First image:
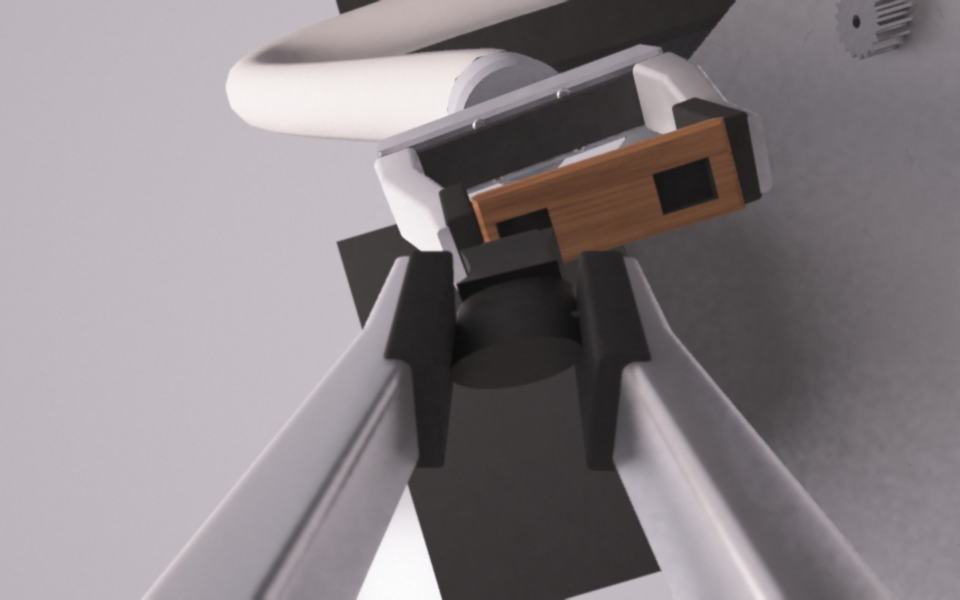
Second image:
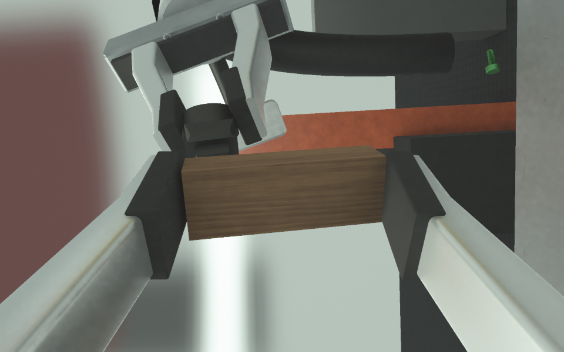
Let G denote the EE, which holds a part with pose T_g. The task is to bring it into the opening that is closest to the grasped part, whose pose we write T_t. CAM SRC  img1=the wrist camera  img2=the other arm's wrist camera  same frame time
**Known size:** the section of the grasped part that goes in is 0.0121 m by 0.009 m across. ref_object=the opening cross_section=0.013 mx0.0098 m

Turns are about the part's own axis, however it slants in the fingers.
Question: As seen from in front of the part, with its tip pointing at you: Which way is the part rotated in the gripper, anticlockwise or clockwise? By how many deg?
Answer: clockwise, 16°

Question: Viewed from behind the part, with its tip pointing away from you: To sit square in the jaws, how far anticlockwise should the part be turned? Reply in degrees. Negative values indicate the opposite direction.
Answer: -16
